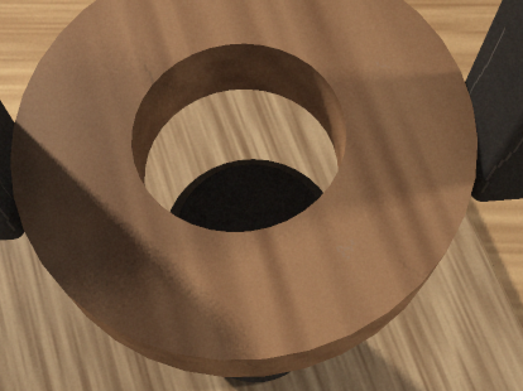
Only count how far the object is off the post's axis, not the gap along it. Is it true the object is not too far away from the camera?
No
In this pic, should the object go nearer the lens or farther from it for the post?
Nearer
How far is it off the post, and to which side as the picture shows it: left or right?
0.9 mm to the left
